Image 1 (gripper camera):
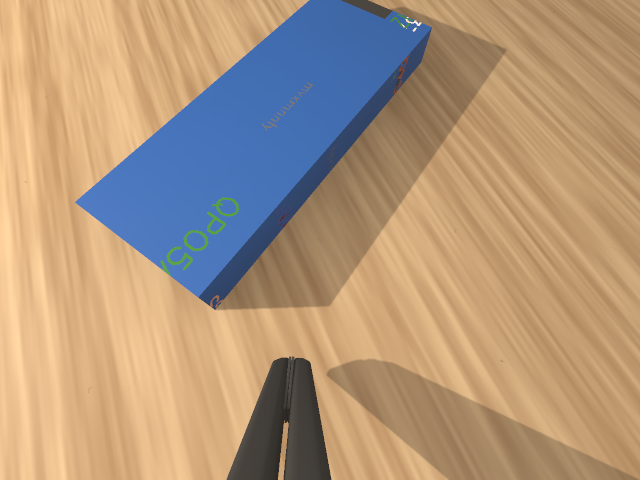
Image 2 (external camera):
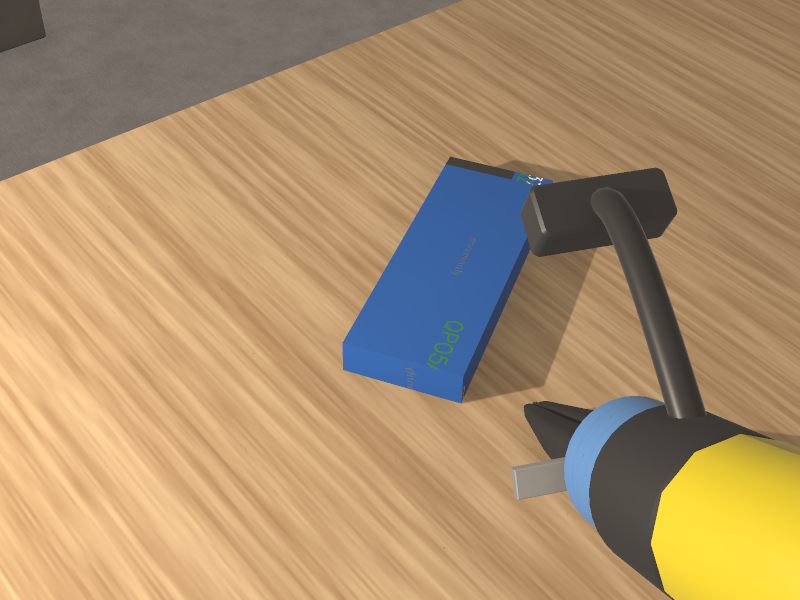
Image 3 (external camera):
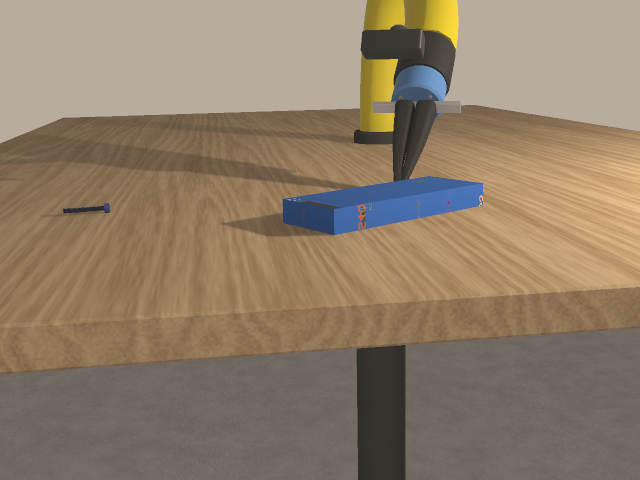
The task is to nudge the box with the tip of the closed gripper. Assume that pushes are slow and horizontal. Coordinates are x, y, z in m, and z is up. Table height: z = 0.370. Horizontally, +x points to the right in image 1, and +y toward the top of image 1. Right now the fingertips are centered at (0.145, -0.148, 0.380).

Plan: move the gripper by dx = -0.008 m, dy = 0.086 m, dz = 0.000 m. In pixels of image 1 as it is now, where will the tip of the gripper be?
(282, 171)

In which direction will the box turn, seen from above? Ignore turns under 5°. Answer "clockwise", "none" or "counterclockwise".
clockwise

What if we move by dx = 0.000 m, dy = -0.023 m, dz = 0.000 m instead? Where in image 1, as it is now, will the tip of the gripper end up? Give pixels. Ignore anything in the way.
(289, 436)

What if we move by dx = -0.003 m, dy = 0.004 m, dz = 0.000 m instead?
(285, 351)
